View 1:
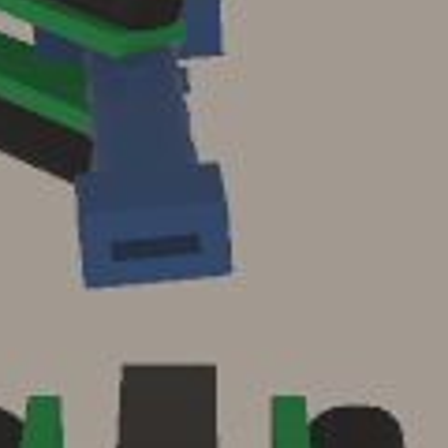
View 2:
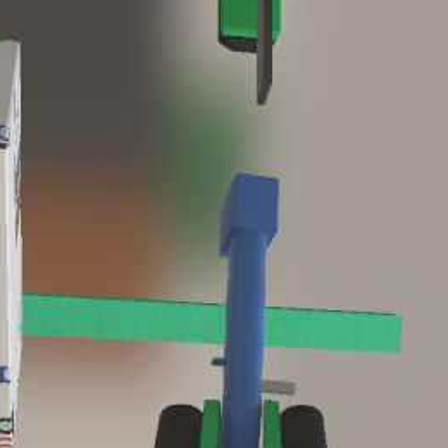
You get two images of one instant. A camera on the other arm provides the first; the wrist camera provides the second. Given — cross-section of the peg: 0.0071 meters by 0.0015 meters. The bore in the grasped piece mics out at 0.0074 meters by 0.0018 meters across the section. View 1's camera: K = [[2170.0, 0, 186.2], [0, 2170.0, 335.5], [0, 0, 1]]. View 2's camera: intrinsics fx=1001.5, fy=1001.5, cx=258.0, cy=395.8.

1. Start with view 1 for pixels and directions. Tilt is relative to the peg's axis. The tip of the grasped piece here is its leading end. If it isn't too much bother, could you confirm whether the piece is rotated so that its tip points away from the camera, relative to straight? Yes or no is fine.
Yes
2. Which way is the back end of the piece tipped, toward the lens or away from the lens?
Toward the lens
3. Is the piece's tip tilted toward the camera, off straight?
No.
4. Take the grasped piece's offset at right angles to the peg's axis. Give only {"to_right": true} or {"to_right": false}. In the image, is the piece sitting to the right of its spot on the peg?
{"to_right": false}
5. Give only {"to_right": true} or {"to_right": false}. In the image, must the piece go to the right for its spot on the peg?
{"to_right": true}
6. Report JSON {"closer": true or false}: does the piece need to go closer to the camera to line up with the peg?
{"closer": false}
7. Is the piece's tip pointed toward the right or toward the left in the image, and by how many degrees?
Toward the right, 4°
